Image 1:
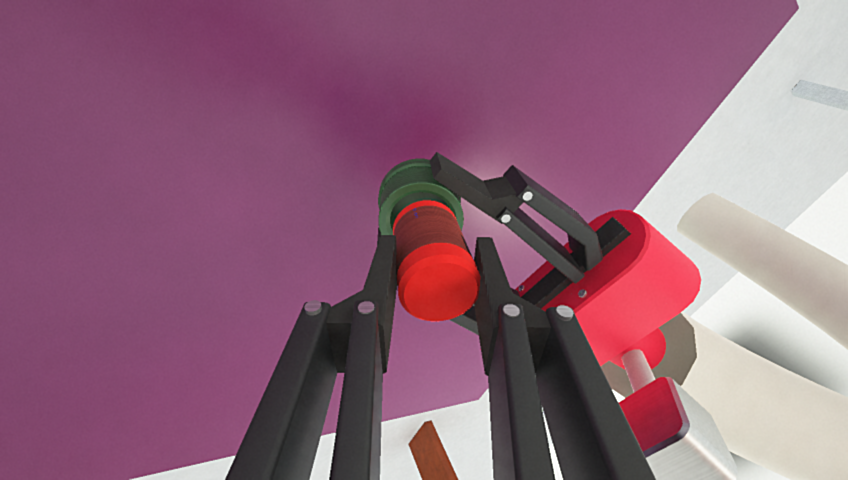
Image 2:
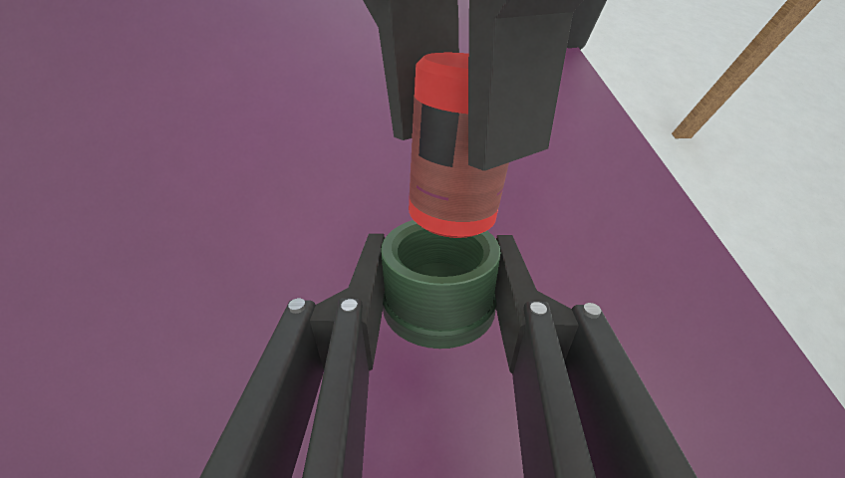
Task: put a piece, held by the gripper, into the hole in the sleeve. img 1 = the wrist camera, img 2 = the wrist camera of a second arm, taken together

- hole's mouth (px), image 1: [421, 222]
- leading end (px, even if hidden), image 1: [424, 228]
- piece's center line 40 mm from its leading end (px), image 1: [437, 279]
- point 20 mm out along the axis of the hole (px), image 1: [423, 244]
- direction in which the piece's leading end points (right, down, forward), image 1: [-0.12, -0.52, 0.85]
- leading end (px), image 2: [451, 216]
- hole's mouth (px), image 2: [440, 245]
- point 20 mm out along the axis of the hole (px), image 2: [441, 195]
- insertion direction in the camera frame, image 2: [0.00, 0.83, 0.57]
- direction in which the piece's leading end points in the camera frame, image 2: [-0.07, 0.80, 0.59]
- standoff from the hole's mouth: 11.6 mm
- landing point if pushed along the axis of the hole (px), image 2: [450, 243]
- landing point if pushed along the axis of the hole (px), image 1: [423, 216]

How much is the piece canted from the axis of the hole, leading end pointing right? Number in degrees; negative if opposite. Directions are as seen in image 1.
-4

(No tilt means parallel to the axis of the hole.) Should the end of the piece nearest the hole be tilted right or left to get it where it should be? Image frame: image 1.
right

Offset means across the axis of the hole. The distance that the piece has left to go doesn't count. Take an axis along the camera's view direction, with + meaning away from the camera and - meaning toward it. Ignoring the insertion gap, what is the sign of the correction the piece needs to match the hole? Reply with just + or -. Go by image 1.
+

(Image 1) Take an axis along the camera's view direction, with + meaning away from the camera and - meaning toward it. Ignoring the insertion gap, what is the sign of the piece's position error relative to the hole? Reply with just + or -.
-

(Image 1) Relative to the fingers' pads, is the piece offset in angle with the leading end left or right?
left

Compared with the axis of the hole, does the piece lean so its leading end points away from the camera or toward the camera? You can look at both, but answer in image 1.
away

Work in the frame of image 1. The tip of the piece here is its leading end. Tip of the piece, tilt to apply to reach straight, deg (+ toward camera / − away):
2°

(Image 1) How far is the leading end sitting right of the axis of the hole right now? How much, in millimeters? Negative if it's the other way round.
1.5

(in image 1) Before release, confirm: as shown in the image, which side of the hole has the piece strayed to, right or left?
Right
